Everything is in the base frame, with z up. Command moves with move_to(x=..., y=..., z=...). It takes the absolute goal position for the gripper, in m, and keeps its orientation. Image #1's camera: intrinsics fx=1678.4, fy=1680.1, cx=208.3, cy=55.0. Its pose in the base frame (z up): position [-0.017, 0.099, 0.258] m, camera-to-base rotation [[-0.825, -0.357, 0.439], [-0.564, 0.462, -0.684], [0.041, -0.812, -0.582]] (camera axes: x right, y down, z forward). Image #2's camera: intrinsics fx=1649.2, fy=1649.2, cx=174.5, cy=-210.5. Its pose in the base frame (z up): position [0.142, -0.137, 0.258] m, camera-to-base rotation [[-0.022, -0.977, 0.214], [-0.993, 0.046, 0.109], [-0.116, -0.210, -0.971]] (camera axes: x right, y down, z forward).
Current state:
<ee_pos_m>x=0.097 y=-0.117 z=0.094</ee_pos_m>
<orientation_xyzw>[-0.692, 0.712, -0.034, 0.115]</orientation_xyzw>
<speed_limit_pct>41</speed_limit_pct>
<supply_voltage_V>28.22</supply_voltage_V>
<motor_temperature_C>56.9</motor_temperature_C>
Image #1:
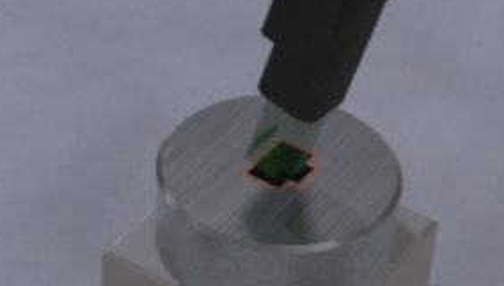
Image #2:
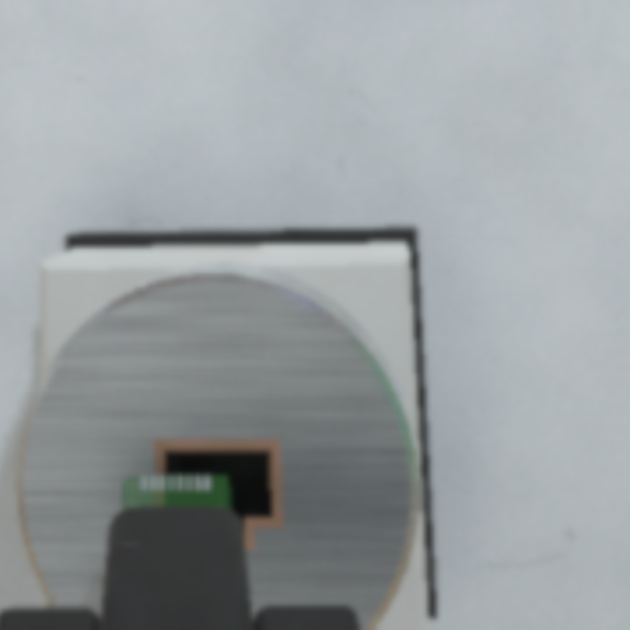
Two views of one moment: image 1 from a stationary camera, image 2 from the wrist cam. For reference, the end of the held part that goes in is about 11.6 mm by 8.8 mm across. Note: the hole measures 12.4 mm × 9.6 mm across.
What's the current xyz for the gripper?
x=0.097 y=-0.117 z=0.094

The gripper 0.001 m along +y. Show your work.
Now at x=0.097 y=-0.117 z=0.094
Move by x=0.000 y=0.001 z=0.000
x: 0.097 + 0.000 = 0.097
y: -0.117 + 0.001 = -0.116
z: 0.094 + 0.000 = 0.094
So: move_to(x=0.097, y=-0.116, z=0.094)
